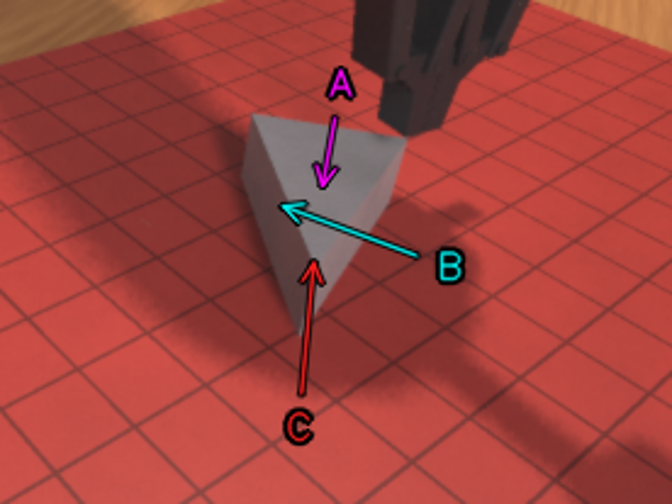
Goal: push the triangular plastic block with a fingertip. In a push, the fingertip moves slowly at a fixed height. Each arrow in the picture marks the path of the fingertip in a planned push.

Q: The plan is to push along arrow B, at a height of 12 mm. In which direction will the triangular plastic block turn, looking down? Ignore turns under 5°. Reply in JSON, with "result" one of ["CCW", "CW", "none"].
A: {"result": "CW"}
